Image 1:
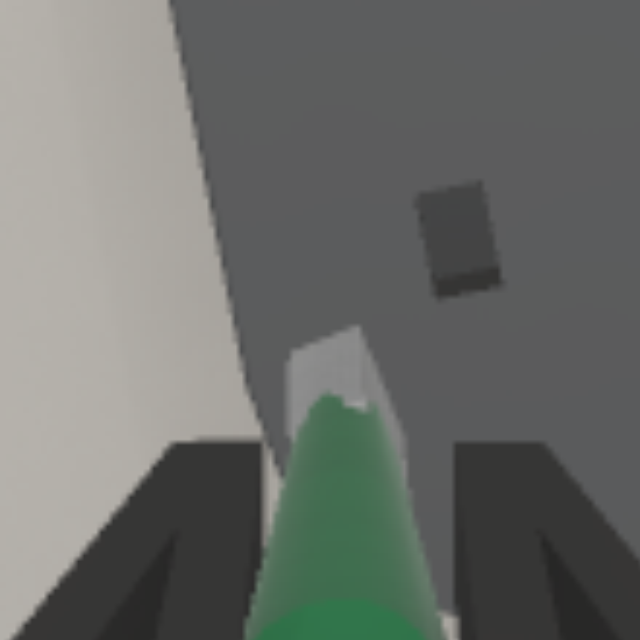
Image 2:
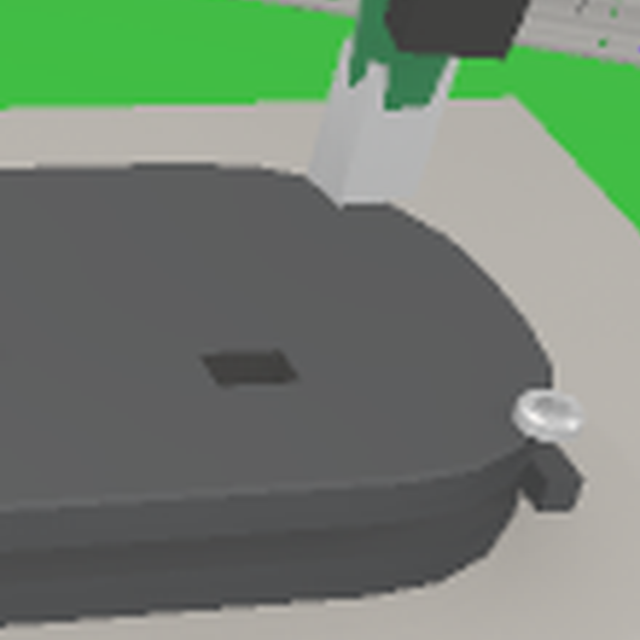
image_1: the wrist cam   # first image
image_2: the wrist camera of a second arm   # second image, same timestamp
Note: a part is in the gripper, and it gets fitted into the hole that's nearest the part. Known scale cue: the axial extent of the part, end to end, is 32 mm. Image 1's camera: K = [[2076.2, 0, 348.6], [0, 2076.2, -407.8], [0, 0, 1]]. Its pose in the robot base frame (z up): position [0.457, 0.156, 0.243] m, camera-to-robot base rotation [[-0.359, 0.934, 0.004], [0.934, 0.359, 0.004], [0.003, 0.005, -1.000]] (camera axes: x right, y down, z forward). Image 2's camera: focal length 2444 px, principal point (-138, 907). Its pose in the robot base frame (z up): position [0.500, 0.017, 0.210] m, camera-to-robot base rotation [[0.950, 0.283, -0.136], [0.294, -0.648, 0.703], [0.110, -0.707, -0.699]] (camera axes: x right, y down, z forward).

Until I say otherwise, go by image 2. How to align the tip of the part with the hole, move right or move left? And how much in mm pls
4.2 mm left
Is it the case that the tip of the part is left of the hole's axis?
no
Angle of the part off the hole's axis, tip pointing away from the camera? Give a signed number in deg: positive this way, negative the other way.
-1
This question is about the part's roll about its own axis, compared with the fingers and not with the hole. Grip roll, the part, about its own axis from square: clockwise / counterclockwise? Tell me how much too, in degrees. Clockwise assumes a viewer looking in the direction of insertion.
22° counterclockwise
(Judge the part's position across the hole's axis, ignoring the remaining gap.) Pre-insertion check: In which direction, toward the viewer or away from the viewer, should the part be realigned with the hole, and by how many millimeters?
Away from the viewer, 5.9 mm
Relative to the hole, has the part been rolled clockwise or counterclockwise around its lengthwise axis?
counterclockwise
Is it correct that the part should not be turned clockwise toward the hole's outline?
No
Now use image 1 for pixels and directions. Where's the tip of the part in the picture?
(346, 391)
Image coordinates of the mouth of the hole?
(458, 240)
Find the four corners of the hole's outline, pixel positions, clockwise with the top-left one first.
(414, 194), (482, 180), (503, 286), (435, 300)
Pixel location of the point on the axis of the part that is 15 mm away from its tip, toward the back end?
(351, 528)
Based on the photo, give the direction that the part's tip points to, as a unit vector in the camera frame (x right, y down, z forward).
[-0.02, -0.03, 1.00]
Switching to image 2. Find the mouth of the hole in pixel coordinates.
(250, 368)
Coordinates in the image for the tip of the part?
(360, 187)
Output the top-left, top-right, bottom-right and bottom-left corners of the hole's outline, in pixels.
(198, 354), (280, 350), (302, 381), (218, 386)
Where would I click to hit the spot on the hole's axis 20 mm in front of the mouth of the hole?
(315, 114)
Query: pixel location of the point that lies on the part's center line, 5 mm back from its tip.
(381, 116)
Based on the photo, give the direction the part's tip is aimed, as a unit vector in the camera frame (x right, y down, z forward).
[-0.13, 0.71, 0.69]
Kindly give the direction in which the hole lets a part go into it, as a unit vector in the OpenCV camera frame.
[-0.11, 0.71, 0.70]
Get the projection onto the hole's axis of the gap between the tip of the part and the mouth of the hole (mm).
18.5
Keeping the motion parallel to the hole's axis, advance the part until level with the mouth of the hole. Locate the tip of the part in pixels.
(295, 423)
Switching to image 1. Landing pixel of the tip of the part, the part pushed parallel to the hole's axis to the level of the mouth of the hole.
(346, 274)
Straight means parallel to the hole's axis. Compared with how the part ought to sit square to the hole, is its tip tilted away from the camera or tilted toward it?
Toward it
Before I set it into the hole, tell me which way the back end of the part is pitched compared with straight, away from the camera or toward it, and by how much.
Away from the camera by 2°
